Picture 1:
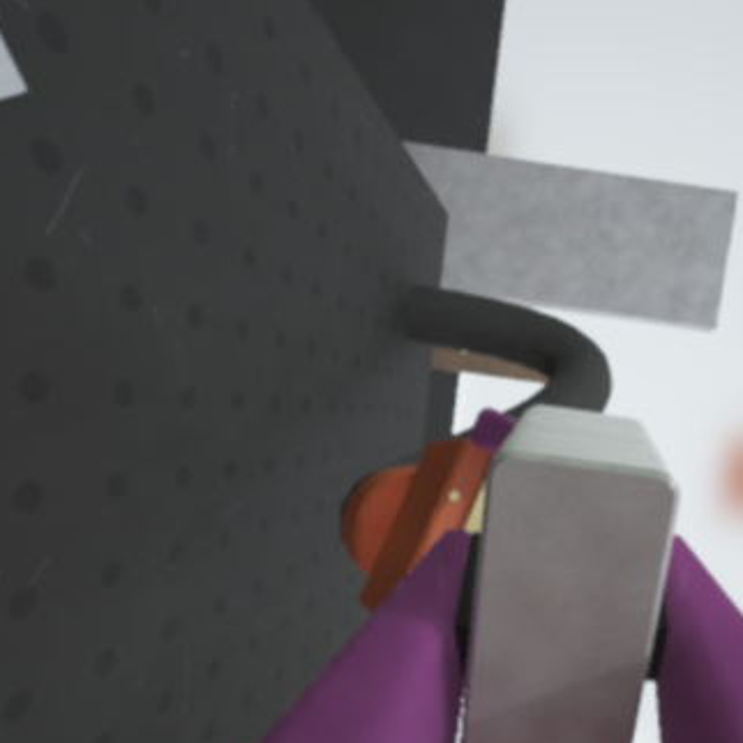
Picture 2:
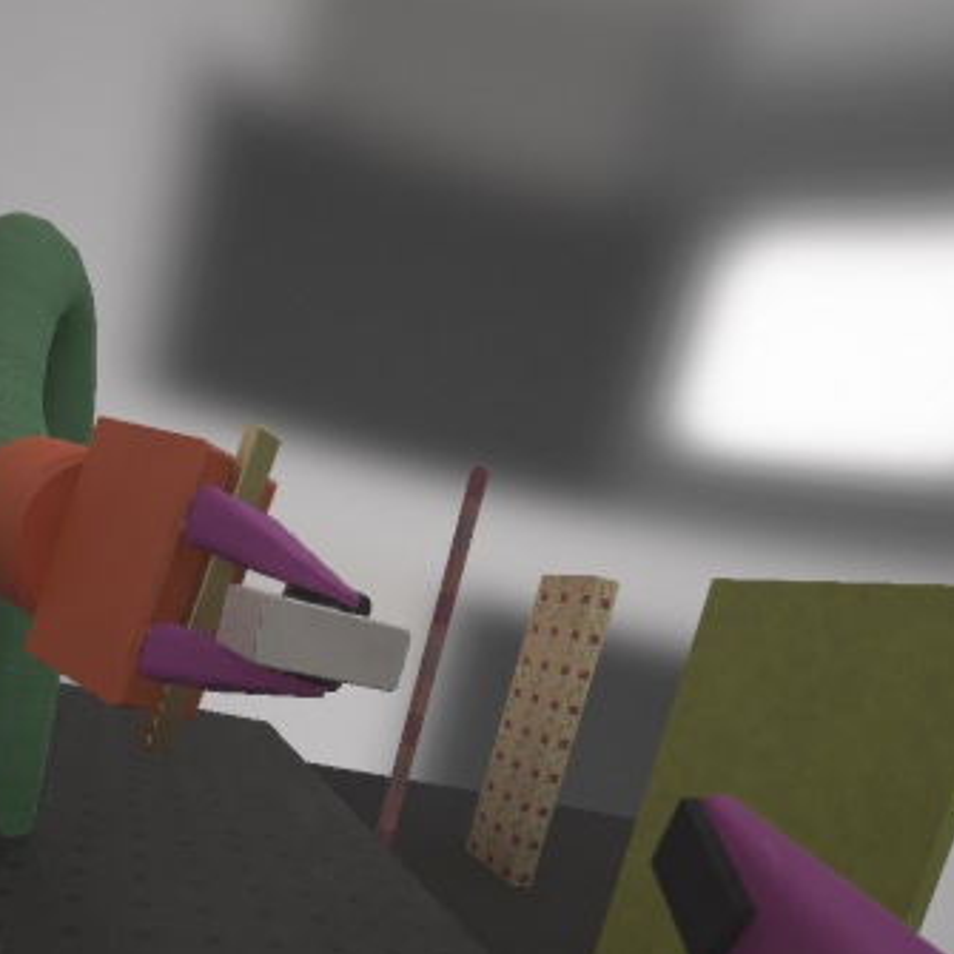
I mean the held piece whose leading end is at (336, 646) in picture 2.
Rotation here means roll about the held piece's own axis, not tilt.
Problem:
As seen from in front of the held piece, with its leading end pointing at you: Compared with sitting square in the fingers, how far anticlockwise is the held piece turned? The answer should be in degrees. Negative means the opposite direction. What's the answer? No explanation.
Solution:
6
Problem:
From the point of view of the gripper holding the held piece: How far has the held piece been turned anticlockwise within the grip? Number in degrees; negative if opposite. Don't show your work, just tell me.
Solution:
-6
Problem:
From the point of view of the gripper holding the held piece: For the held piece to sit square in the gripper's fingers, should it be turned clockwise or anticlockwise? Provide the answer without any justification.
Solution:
Anticlockwise
